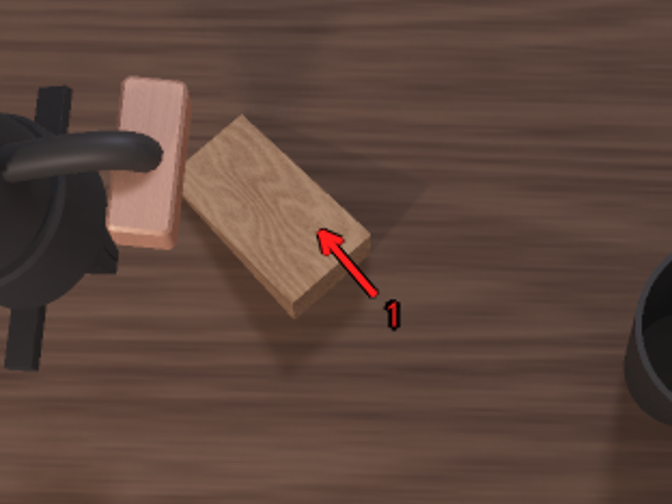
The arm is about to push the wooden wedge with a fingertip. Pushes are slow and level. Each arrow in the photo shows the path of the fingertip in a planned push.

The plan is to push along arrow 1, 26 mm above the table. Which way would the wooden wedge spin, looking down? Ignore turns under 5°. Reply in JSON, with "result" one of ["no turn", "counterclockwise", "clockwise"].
{"result": "counterclockwise"}
